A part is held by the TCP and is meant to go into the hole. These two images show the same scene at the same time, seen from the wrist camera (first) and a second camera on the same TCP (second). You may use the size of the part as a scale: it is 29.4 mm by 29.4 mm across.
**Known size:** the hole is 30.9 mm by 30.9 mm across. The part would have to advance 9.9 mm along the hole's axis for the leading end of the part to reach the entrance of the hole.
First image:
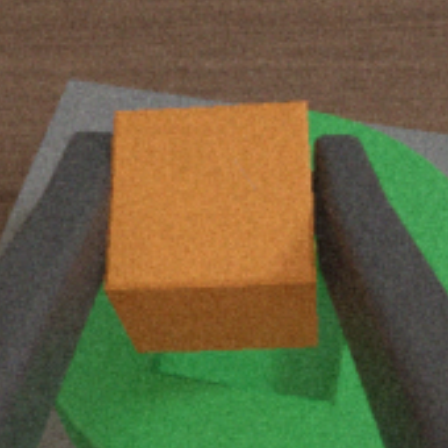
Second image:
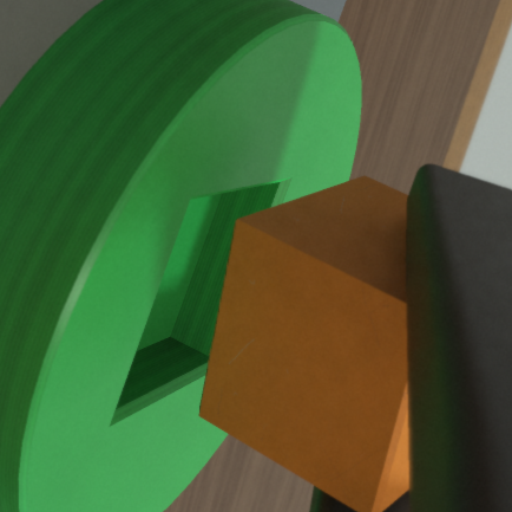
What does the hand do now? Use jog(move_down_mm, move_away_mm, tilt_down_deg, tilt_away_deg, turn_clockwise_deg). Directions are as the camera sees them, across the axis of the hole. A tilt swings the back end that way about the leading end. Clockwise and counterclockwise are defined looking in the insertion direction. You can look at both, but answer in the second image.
jog(5.1, 1.4, -1, 11, 12)
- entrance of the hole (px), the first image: [255, 307]
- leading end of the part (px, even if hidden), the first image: [226, 269]
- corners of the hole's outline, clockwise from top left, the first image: [190, 224], [353, 250], [328, 398], [149, 366]
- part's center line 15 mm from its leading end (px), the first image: [218, 232]
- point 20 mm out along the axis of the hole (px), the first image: [257, 242]
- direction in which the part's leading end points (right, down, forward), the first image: [0.09, 0.56, 0.82]
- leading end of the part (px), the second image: [281, 288]
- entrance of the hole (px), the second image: [208, 292]
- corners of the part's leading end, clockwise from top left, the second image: [235, 220], [357, 178], [318, 342], [199, 407]
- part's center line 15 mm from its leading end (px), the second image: [368, 333]
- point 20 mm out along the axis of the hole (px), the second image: [330, 352]
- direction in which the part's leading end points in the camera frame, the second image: [-0.84, -0.38, 0.40]
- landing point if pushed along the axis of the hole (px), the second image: [221, 258]
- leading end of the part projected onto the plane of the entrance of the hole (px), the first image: [227, 300]
